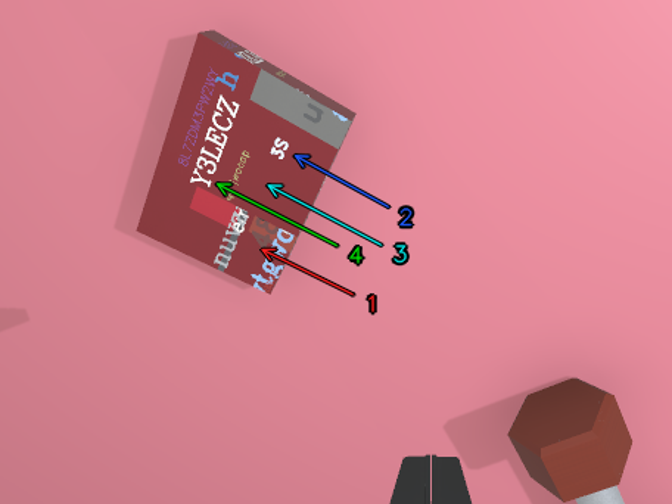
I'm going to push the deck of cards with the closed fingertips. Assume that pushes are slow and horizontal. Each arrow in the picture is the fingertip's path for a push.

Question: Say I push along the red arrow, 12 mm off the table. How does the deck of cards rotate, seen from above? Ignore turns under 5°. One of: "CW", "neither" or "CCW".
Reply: CW

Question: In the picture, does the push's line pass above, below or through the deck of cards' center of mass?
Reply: Below it

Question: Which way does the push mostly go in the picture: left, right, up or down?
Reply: left
